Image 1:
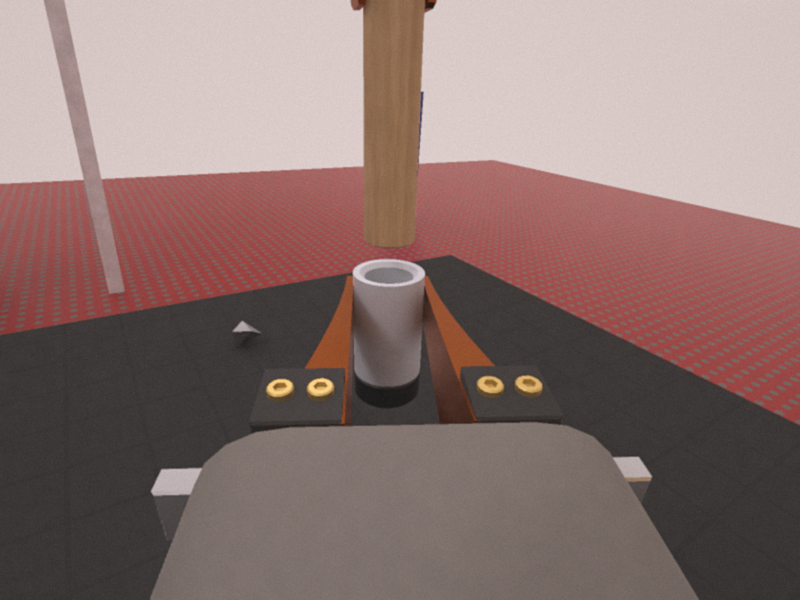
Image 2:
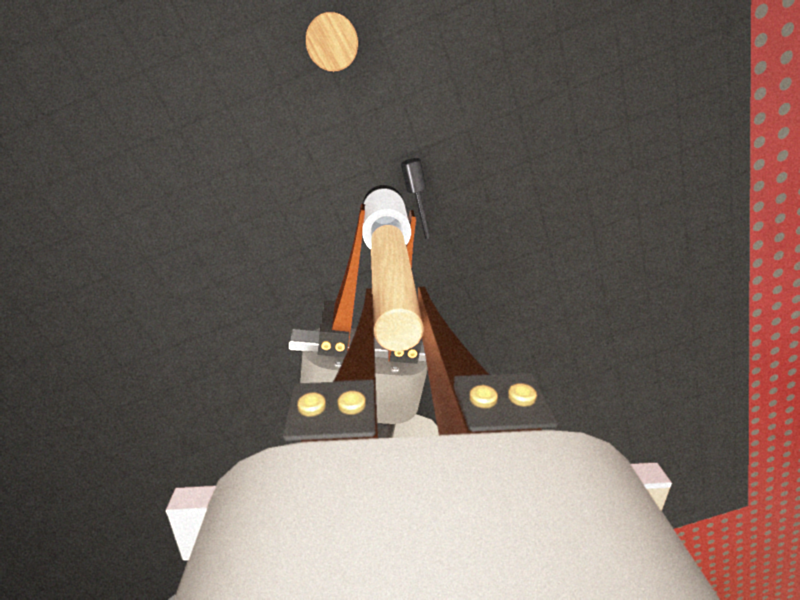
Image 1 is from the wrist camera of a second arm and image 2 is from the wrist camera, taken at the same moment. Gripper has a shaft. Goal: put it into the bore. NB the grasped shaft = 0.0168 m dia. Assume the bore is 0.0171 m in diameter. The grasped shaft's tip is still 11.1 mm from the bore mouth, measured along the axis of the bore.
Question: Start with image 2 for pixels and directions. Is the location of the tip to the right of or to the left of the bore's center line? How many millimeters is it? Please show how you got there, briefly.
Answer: Tip at [387, 240], bore at [386, 232]
Gap along the axis ≈ 11.1 mm
Pushed straight in, it lands at [386, 232]
Its miss has a component of 0.1 px to the left
Scale that way ≈ 1.93 px/mm
Offset = 0.1 / 1.93 = 0.1 mm
=> left, 0.1 mm
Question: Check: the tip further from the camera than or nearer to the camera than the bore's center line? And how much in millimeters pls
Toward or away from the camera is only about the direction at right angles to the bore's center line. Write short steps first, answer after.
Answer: Image 2: tip at [387, 240], bore at [386, 232]
Image 1: tip at [389, 241], bore at [388, 272]
Let g be the gap along the axis, d the offset away from image 2's camera, and s the offset to the right in image 2
s ≈ -0.1 mm
In image 2 it looks 4.0 mm out along the axis: 0.35 g + 0.94 d = 4.0
In image 1 it looks 10.3 mm out along the axis: 0.93 g - 0.36 d + 0.12 s = 10.3
Solving: g = 11.1 mm, d = 0.1 mm
=> further, 0.1 mm
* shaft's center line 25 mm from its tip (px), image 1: [390, 164]
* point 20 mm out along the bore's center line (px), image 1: [390, 215]
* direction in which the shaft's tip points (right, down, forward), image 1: [-0.02, 0.90, 0.43]
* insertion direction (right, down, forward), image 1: [-0.02, 0.90, 0.43]
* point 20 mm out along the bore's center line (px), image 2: [388, 247]
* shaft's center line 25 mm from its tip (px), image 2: [390, 260]
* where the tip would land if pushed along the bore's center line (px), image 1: [388, 272]
